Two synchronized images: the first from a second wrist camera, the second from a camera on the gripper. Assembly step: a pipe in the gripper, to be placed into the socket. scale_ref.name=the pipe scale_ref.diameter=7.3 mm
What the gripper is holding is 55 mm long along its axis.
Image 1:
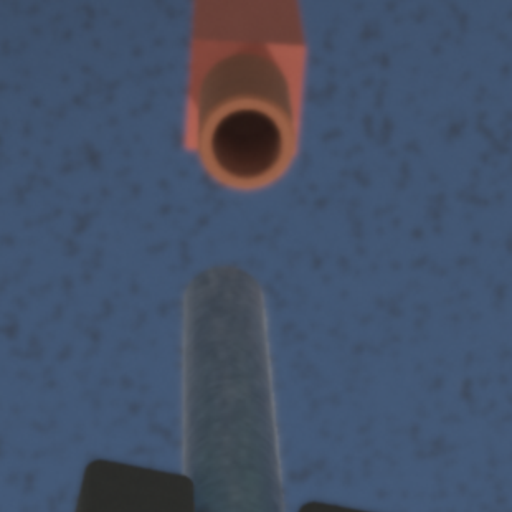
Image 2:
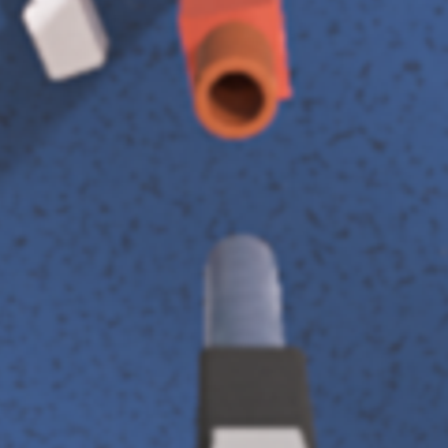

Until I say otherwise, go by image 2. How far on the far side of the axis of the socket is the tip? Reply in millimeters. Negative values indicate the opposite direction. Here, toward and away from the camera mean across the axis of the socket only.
3
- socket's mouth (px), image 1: (246, 143)
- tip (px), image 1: (223, 303)
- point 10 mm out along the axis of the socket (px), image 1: (247, 174)
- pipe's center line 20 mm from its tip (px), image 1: (228, 415)
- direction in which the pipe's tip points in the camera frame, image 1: [0.00, -0.50, 0.86]
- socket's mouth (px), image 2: (235, 100)
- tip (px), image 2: (240, 266)
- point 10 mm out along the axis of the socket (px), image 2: (235, 128)
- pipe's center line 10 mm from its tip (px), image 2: (242, 310)
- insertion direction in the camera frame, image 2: [0.02, -0.52, 0.85]
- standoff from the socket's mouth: 43 mm
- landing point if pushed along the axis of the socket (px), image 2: (239, 118)
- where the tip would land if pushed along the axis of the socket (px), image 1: (222, 143)
